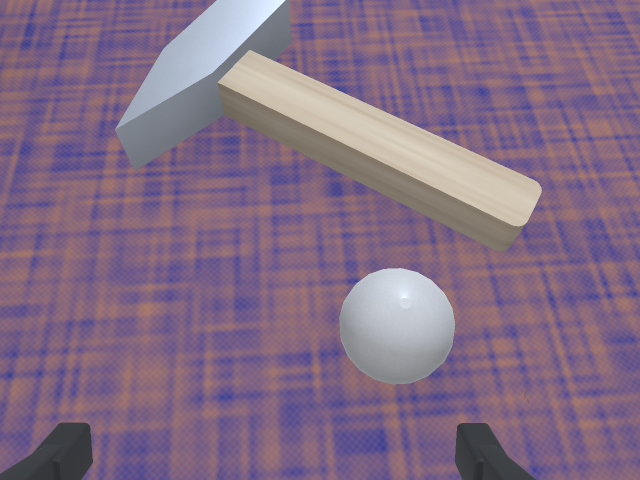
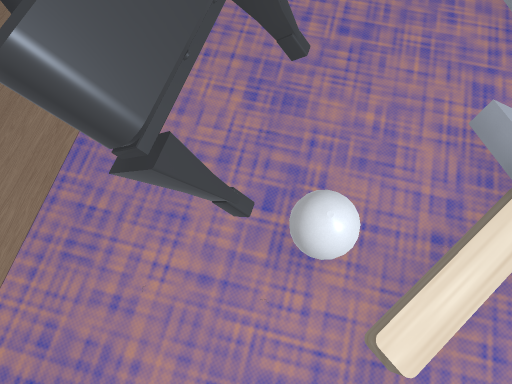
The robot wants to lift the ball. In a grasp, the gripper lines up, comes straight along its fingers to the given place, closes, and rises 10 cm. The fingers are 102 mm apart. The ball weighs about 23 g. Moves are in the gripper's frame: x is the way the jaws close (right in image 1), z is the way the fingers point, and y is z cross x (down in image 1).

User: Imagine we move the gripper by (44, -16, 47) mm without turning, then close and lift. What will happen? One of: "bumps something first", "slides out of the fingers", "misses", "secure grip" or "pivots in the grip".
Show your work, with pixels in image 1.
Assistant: Open fingertips: (263, 329) and (543, 330)
Their height above the table: 23 mm
Way in: clear.
The fingers overlap it by 18 mm from their tips.
Width at the pads: 40 mm
Once gripped, the pads press on it about 10° from head-on.
Weight: about 23 g
Center of mass: (396, 325)
The pads can hold that.
Answer: secure grip
